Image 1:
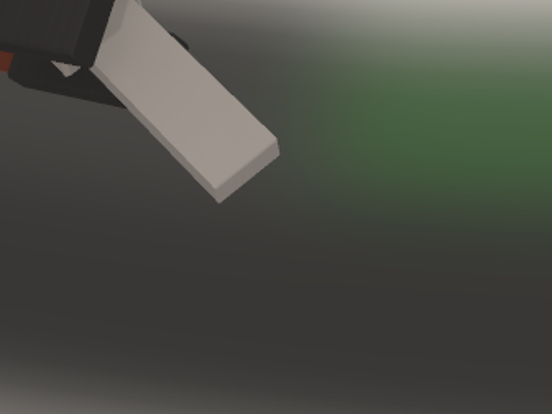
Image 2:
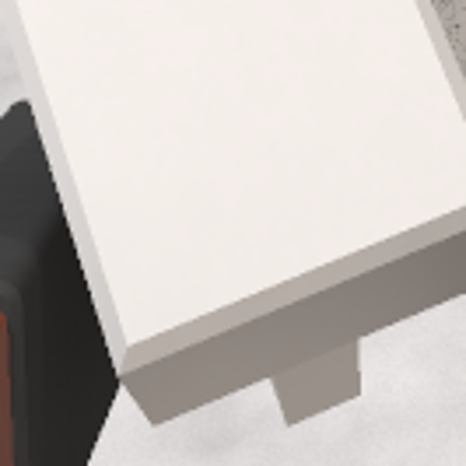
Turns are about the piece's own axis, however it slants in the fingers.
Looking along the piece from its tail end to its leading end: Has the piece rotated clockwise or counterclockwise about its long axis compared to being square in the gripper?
Counterclockwise

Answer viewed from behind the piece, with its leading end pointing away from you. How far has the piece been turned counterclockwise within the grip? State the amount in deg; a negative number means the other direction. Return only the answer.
20.4

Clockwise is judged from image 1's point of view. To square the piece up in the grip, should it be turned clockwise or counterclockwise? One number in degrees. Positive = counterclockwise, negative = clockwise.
20.4

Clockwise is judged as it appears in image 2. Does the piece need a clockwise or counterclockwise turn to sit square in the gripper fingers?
Clockwise
